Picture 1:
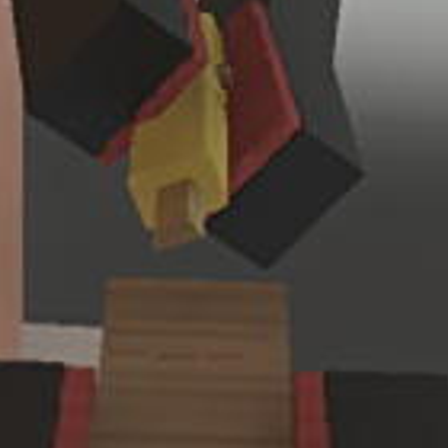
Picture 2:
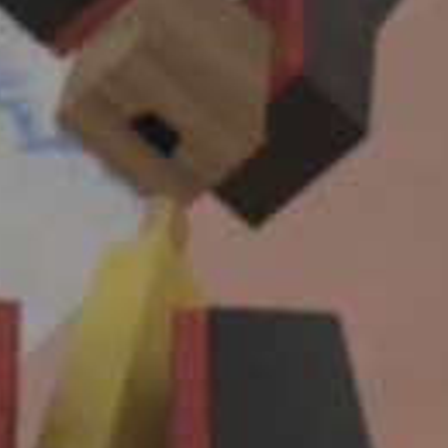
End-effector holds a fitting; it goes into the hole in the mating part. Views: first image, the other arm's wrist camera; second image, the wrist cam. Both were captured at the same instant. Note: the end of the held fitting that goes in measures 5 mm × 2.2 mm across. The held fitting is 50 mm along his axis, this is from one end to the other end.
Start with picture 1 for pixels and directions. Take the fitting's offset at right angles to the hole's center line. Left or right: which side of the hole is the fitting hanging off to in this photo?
left
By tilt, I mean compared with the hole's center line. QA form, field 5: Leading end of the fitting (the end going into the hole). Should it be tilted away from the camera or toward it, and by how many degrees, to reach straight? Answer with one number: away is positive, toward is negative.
7°
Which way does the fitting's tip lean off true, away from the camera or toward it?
Toward
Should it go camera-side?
No.
